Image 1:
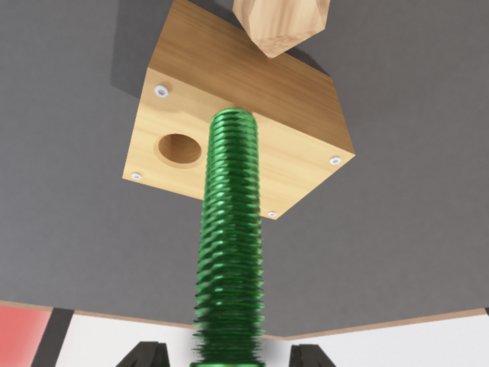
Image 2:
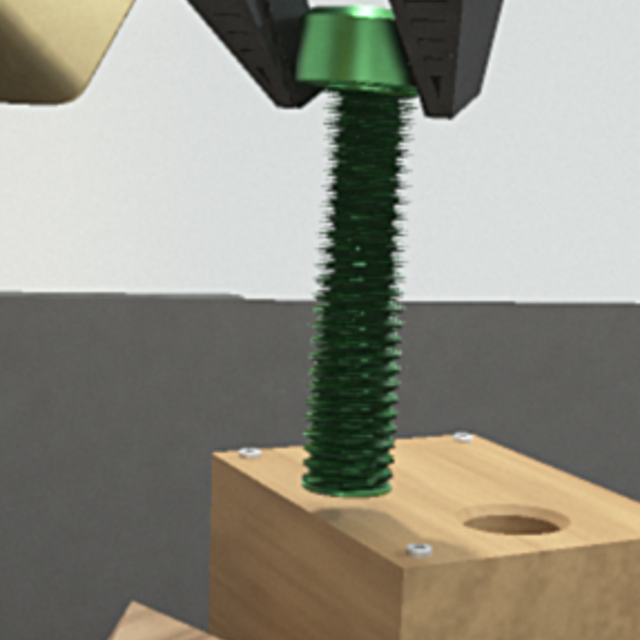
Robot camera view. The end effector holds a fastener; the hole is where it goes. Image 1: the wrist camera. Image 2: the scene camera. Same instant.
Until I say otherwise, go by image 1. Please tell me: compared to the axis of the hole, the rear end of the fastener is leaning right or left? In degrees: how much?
Right, 1°
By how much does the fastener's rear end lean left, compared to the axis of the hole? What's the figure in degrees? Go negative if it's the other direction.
-1
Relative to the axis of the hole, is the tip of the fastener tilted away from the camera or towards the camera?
Towards
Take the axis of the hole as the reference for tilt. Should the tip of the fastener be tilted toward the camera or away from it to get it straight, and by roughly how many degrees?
Away from the camera, 3°
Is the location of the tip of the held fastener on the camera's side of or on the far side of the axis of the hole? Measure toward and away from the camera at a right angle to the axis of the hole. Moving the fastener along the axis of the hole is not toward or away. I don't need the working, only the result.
Camera's side
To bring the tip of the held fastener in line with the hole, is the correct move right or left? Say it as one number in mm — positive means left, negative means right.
18
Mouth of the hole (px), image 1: [179, 152]
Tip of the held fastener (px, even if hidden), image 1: [233, 125]
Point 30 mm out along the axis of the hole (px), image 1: [166, 219]
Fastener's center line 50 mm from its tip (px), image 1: [230, 280]
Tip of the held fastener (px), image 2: [346, 489]
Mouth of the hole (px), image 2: [512, 519]
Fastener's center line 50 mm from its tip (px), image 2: [365, 192]
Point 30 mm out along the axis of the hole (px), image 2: [522, 347]
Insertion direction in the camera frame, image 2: [-0.06, 0.98, 0.17]
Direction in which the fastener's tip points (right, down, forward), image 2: [-0.08, 0.99, 0.12]
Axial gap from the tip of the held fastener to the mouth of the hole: 5 mm
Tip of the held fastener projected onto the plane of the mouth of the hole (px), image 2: [345, 516]
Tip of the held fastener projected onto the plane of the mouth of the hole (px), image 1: [234, 116]
